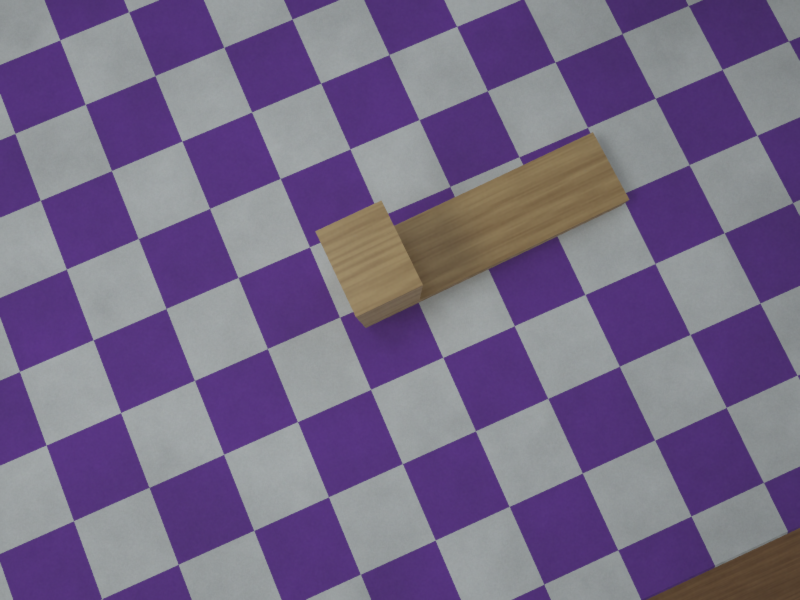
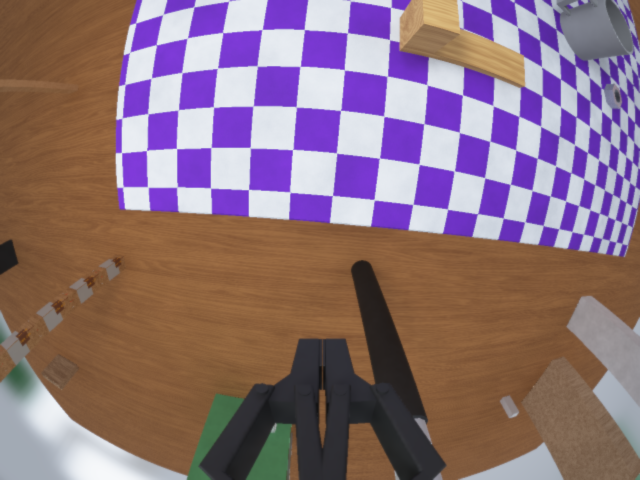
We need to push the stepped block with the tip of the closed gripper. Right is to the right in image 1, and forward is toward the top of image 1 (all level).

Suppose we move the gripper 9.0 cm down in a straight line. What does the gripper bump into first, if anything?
Nothing
